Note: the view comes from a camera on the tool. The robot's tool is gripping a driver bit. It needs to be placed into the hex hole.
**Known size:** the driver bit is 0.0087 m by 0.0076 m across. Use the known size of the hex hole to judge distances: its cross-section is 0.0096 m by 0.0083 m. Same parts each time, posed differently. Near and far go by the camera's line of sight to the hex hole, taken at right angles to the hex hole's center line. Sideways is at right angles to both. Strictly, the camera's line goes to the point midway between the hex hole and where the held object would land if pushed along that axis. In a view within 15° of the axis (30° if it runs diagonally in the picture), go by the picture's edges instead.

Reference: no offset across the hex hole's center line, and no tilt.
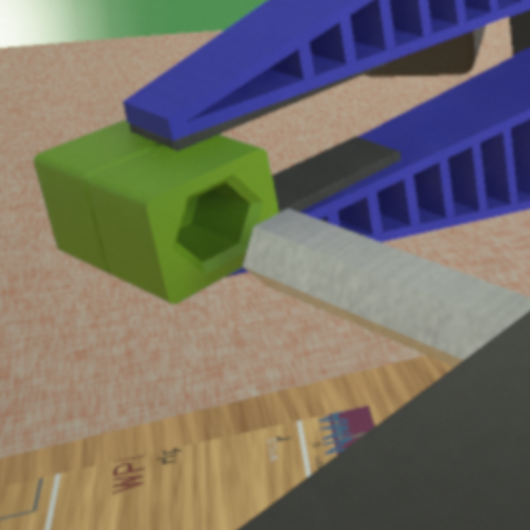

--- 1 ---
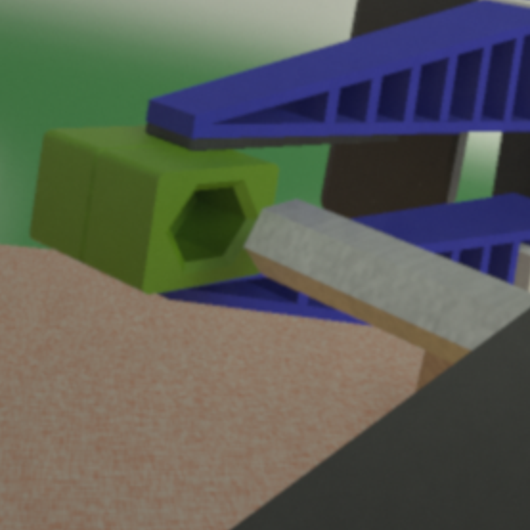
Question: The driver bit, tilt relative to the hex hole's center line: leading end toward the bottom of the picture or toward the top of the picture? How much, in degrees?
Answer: up, 1°

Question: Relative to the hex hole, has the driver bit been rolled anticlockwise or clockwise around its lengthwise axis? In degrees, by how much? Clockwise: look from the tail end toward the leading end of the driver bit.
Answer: anticlockwise, 9°

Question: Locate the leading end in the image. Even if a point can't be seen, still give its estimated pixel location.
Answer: (276, 234)

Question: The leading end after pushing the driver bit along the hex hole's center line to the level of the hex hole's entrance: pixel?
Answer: (229, 216)

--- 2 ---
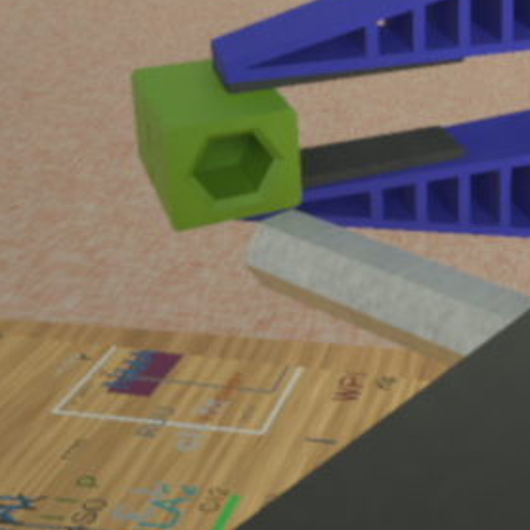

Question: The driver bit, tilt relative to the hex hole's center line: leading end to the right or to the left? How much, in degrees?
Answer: left, 23°

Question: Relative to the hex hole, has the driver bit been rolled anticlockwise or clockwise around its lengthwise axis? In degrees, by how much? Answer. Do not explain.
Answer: clockwise, 1°

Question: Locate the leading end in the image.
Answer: (274, 245)

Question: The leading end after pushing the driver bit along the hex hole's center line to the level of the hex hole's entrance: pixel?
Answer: (236, 185)

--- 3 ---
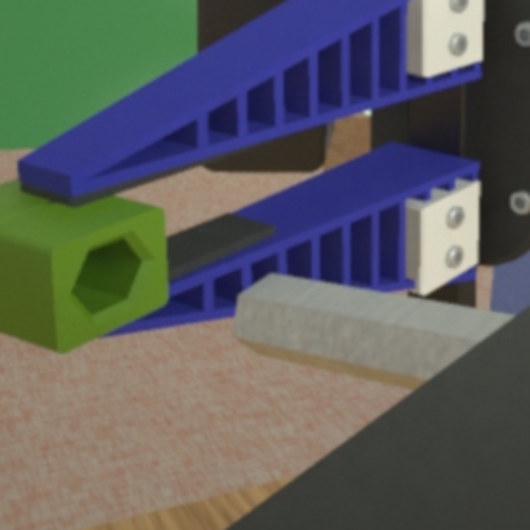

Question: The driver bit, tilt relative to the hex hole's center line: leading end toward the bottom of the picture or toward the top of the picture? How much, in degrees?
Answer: down, 3°

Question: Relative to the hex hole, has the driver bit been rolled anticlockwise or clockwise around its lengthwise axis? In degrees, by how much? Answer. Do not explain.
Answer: anticlockwise, 10°

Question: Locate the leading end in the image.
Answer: (261, 313)

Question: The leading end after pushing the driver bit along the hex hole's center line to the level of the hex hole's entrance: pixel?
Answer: (92, 262)

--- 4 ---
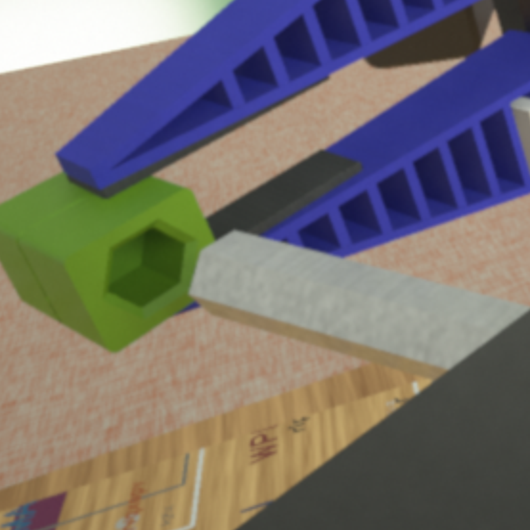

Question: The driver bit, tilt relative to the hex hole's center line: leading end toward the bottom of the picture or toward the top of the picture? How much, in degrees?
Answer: down, 6°

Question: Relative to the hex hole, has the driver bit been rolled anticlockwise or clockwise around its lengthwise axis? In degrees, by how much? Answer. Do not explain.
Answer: clockwise, 10°

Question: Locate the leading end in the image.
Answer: (219, 271)

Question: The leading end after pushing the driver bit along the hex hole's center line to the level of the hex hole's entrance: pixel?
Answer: (134, 235)

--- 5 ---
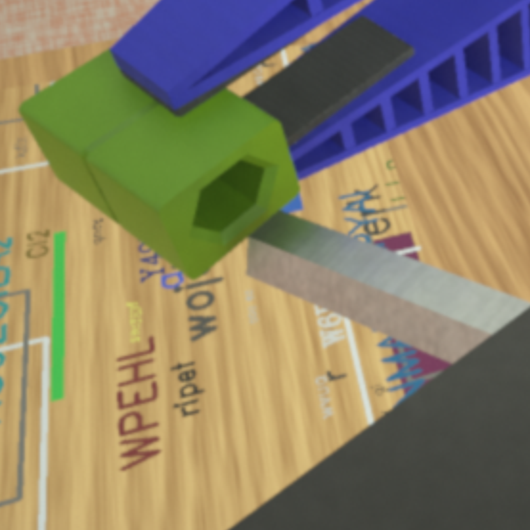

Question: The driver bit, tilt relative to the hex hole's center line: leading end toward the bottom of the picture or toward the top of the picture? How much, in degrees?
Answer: down, 9°

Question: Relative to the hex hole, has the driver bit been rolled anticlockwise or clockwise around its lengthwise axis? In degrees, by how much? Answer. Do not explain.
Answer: clockwise, 2°

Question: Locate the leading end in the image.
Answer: (274, 245)

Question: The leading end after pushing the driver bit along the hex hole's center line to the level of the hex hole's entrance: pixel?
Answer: (247, 227)

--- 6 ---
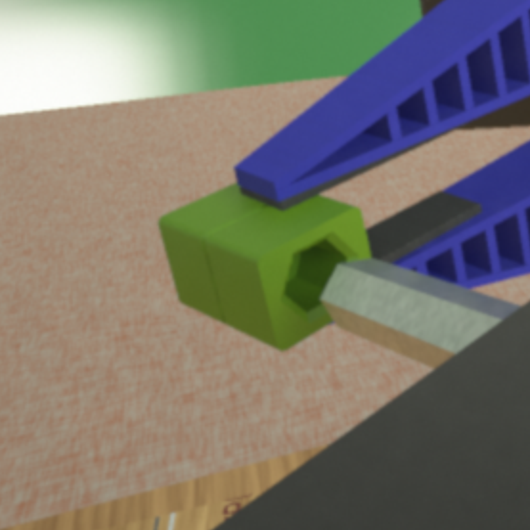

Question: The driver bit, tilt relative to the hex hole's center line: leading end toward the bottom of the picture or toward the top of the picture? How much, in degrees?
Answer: down, 1°

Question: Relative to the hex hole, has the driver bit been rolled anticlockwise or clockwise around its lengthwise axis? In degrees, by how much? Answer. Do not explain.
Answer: clockwise, 17°

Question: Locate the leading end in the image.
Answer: (352, 291)

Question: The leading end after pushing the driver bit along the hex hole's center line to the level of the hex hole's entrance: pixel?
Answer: (307, 273)

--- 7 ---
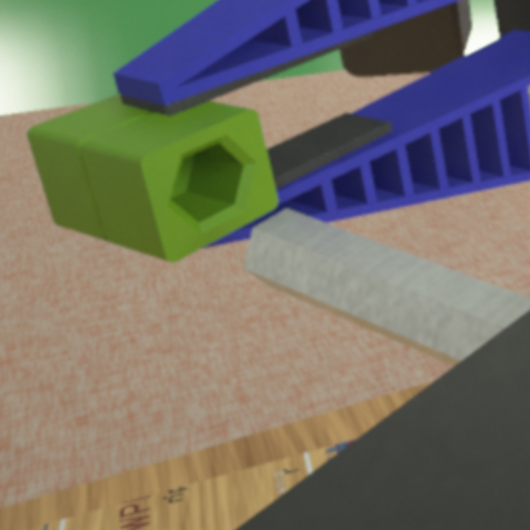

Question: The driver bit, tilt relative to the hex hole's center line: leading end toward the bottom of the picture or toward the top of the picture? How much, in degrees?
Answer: up, 4°

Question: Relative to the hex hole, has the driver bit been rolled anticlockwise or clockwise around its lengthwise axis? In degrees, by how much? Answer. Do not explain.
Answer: anticlockwise, 3°

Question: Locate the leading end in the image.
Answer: (274, 245)

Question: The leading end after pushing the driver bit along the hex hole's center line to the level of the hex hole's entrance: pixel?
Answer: (206, 226)
